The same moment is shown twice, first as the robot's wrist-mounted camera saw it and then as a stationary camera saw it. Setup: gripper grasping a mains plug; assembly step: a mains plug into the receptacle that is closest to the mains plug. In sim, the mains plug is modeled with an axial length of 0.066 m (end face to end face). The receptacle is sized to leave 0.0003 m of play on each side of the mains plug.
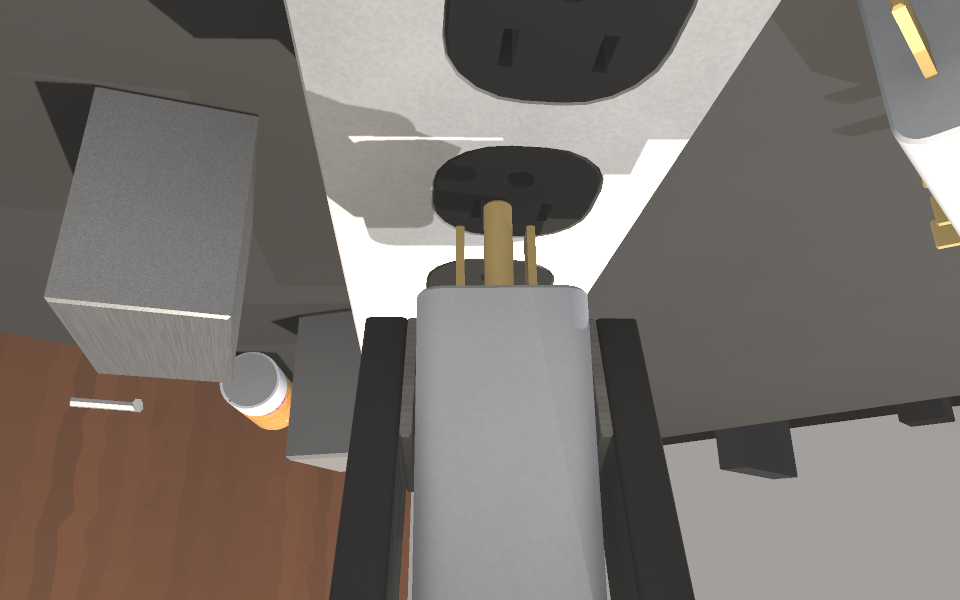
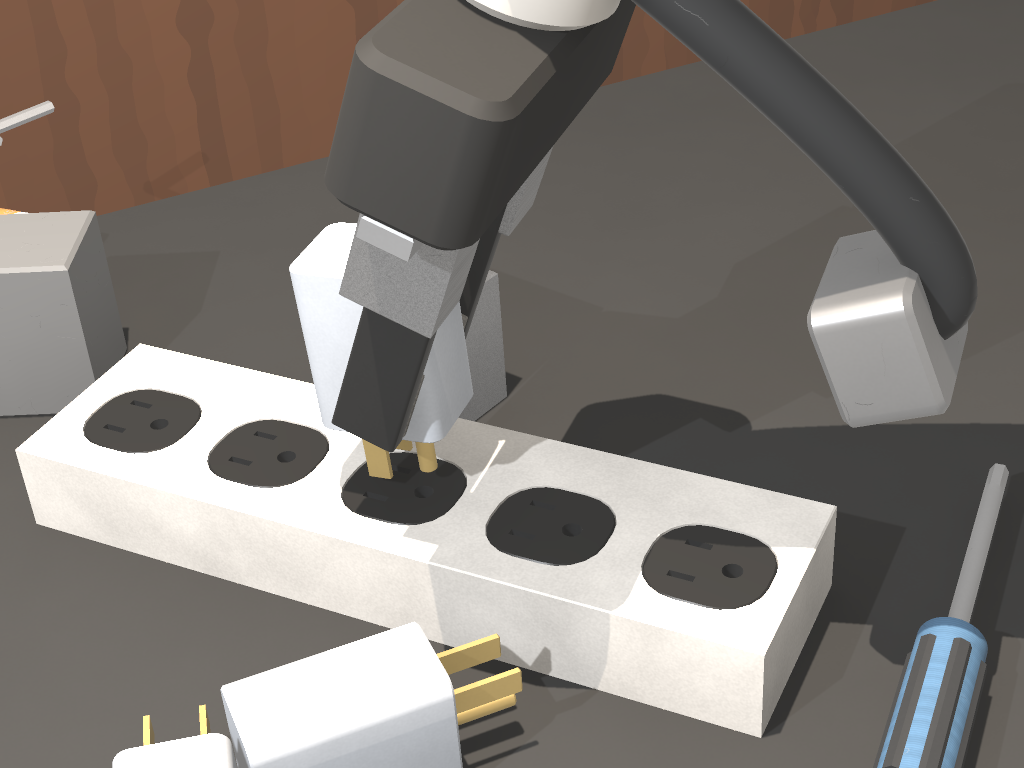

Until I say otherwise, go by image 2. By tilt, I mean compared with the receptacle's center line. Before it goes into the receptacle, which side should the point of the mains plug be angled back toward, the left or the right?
It should be angled back toward the left.

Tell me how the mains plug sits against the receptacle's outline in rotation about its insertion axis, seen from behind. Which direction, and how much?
Counterclockwise, 4 degrees

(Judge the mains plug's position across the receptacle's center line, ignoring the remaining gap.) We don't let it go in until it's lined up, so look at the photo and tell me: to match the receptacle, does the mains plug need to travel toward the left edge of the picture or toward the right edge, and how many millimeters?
Toward the left edge, 2 mm

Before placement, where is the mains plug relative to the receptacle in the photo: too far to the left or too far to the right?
It's too far to the right.

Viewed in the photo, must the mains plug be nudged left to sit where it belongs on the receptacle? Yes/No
Yes

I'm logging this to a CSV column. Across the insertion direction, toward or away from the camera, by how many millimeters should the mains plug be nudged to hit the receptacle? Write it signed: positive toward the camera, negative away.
3

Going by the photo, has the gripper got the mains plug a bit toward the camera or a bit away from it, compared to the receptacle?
A bit away from the camera, 3 mm.

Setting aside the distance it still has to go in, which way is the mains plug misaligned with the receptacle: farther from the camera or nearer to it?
Farther
